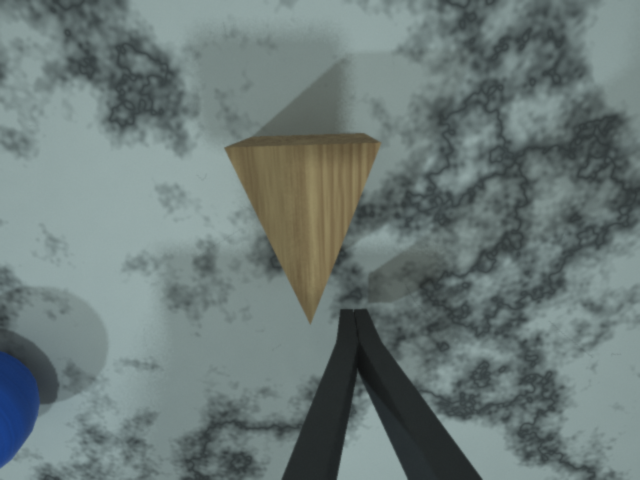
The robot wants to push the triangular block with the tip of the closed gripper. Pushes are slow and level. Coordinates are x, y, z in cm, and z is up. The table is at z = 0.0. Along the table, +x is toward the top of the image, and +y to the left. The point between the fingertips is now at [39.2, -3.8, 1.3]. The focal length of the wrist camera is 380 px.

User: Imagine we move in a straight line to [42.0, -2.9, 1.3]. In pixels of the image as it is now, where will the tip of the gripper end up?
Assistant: [326, 243]

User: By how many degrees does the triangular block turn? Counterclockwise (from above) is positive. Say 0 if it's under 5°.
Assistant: -24

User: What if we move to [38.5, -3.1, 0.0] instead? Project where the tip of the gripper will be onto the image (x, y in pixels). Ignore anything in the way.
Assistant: [331, 321]

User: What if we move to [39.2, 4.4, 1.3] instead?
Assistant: [102, 321]

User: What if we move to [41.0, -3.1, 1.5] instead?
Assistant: [331, 277]
